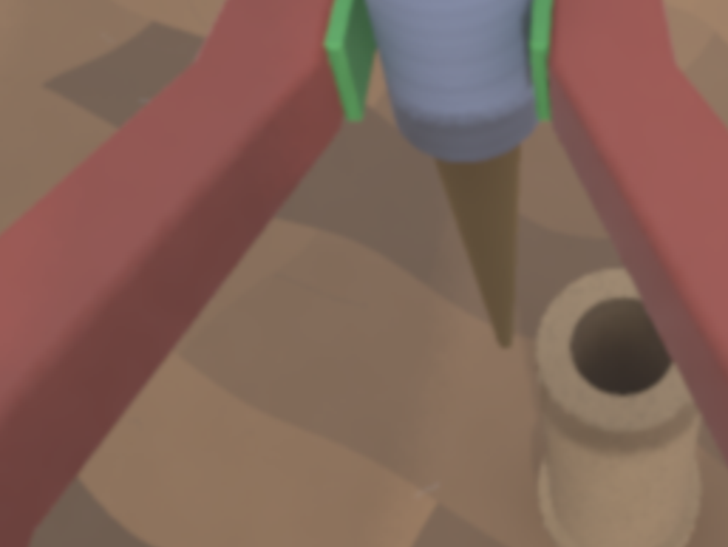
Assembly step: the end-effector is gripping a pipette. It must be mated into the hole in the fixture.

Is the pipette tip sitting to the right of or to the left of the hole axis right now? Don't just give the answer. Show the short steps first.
Tip at (505, 341), hole at (622, 345)
Gap along the axis ≈ 2.6 mm
Pushed straight in, it lands at (506, 350)
Its miss has a component of 116.1 px to the left
Scale that way ≈ 7.62 px/mm
Offset = 116.1 / 7.62 = 15.2 mm
Answer: left

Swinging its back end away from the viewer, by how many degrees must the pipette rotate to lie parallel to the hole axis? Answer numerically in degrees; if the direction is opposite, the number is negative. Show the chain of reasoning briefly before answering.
If it were straight, the pipette would be seen about 26° from end-on
It's seen about 26° from end-on
Its back end leans 26 - 26 = 0°
Answer: 0
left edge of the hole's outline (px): (570, 349)
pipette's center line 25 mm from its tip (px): (490, 242)
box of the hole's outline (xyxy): [570, 297, 675, 396]
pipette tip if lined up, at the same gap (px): (623, 336)
